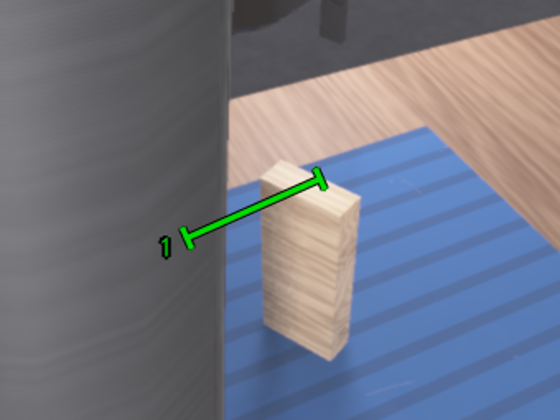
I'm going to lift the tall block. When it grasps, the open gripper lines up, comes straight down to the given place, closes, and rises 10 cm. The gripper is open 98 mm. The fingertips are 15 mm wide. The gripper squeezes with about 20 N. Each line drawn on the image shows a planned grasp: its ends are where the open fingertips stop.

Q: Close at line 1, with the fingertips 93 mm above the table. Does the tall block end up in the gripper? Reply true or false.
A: false
